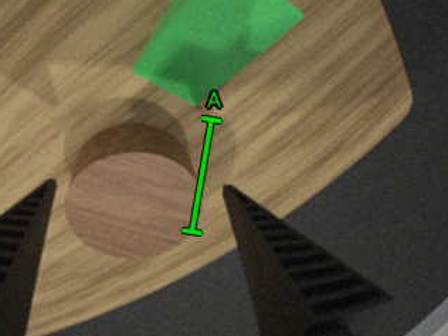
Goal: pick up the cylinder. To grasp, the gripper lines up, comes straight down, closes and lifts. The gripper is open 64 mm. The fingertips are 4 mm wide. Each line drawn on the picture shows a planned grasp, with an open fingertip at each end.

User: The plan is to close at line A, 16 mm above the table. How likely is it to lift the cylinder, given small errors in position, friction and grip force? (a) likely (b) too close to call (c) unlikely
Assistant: c
